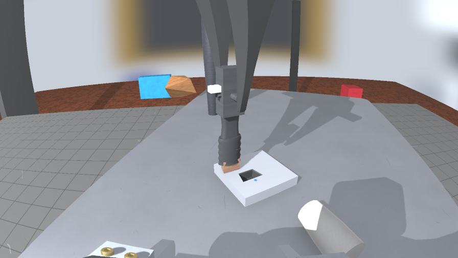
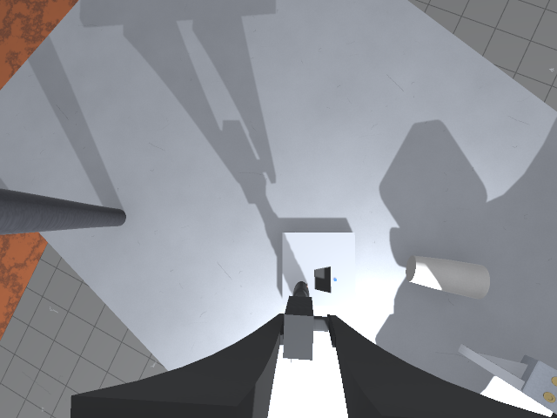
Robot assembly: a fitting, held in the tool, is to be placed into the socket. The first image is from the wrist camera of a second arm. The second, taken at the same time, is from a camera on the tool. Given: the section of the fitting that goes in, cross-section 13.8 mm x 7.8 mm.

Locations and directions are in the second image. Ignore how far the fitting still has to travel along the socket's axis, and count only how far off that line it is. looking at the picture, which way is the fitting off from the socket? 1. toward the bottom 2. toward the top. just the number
1
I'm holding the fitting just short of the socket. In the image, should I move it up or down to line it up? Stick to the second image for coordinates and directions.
up
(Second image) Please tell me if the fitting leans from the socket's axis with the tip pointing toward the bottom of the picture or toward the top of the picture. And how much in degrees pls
1.0 degrees down
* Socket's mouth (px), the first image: (249, 174)
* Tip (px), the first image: (229, 168)
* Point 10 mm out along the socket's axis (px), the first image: (249, 163)
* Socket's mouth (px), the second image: (322, 279)
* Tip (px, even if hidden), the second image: (301, 293)
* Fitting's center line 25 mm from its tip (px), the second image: (300, 303)
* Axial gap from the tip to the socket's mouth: 0.3 mm
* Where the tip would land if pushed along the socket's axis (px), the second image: (301, 293)
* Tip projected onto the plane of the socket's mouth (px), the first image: (229, 169)
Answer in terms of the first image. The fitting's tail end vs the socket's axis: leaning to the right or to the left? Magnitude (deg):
1.0 degrees right
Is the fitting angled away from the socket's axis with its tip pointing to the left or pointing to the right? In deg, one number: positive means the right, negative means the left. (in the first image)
-1.0
